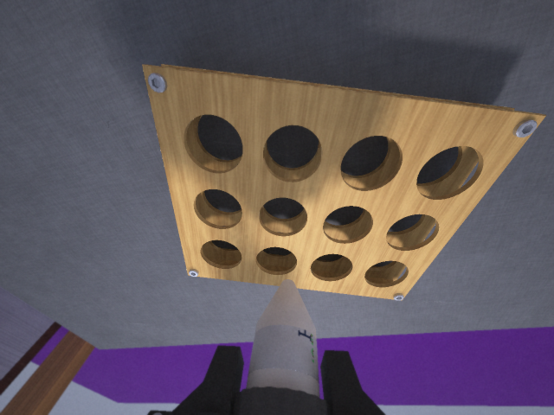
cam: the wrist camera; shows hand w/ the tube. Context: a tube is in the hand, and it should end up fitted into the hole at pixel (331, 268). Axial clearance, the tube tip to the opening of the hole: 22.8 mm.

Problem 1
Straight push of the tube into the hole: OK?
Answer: Not yet. Move the tube 25.8 mm right and 17.7 mm to the far side. Then push it straight in.
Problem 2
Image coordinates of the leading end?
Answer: (288, 283)
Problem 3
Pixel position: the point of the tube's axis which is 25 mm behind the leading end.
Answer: (285, 332)
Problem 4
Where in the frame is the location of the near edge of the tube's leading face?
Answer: (287, 279)
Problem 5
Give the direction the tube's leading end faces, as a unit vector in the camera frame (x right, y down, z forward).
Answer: [0.09, -0.56, 0.82]
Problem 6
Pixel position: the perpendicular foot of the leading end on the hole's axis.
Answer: (337, 300)
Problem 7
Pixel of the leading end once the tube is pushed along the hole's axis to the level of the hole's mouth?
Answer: (288, 251)
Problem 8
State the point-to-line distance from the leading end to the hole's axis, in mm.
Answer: 31.3
